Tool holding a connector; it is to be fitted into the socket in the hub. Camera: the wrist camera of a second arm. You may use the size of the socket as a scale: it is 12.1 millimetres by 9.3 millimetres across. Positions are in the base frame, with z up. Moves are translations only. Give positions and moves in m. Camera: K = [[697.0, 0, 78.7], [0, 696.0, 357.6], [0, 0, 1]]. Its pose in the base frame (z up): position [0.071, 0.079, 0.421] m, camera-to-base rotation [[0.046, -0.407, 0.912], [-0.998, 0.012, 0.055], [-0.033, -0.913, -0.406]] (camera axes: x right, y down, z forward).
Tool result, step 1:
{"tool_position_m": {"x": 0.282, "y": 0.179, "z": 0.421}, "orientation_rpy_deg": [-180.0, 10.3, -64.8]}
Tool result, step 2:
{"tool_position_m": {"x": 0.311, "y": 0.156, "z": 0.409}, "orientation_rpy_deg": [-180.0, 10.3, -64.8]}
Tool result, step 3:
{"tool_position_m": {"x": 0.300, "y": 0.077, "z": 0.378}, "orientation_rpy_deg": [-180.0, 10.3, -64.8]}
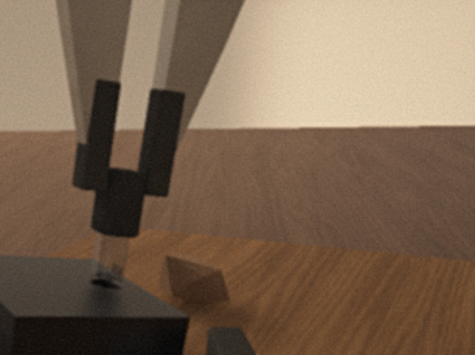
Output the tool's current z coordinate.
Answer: 0.378 m
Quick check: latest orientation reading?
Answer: [-180.0, 10.3, -64.8]
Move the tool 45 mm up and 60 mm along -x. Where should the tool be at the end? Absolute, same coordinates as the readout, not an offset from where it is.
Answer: {"x": 0.240, "y": 0.077, "z": 0.423}
